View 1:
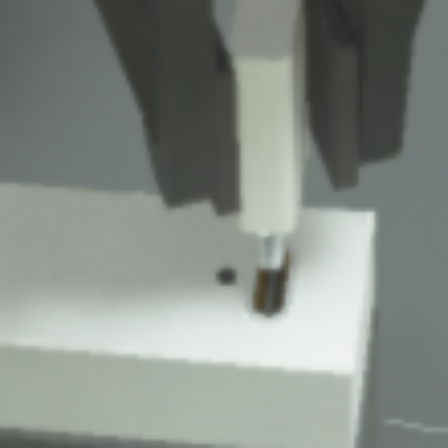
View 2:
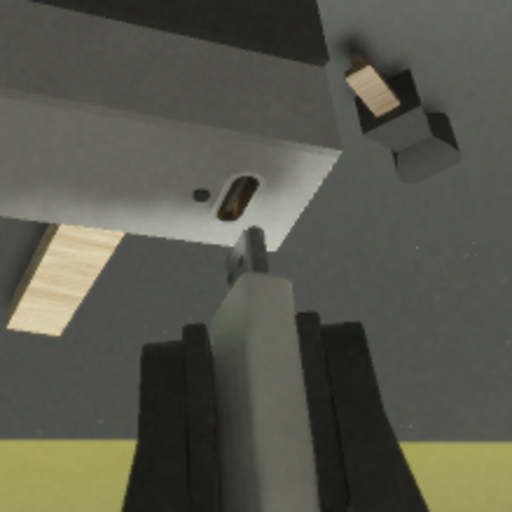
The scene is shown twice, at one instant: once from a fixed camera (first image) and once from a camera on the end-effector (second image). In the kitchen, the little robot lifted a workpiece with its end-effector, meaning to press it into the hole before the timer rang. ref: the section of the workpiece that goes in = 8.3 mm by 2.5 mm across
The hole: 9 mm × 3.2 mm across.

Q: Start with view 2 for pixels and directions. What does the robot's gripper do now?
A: It's lined up and straight, so push it straight in.
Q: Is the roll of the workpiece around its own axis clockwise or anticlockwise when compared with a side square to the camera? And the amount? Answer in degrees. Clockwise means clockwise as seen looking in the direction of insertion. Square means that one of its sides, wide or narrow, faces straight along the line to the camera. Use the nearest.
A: Clockwise, 23 degrees
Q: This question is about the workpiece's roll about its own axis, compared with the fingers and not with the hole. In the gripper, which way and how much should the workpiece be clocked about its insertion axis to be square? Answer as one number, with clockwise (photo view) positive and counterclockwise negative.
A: -23°
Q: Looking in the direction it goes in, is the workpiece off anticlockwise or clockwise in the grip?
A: clockwise
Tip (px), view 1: (273, 238)
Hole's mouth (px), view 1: (271, 281)
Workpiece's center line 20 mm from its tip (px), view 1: (268, 95)
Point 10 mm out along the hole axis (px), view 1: (269, 214)
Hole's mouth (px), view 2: (236, 199)
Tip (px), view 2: (244, 245)
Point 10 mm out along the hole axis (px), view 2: (244, 272)
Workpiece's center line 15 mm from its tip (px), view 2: (256, 369)
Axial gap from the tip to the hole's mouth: 6 mm
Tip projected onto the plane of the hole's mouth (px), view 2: (239, 199)
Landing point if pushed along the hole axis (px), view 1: (274, 281)
